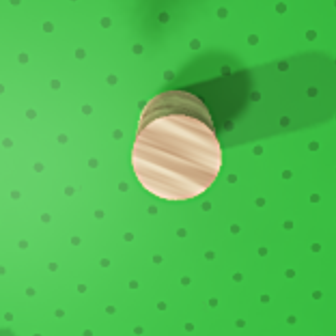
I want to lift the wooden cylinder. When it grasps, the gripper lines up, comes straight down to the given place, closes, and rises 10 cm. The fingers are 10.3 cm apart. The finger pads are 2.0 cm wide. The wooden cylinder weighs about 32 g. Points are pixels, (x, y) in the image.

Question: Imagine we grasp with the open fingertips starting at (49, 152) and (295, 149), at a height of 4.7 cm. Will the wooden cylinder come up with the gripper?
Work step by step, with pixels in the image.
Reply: Way in: clear.
The fingers overlap it by 0.5 cm from their tips.
Width at the pads: 3.5 cm
Once gripped, the pads press on it head-on.
Weight: about 32 g
Center of mass: (175, 140), 0.2 cm horizontally from the middle of where it's gripped
The pads can hold that.
Answer: Yes.
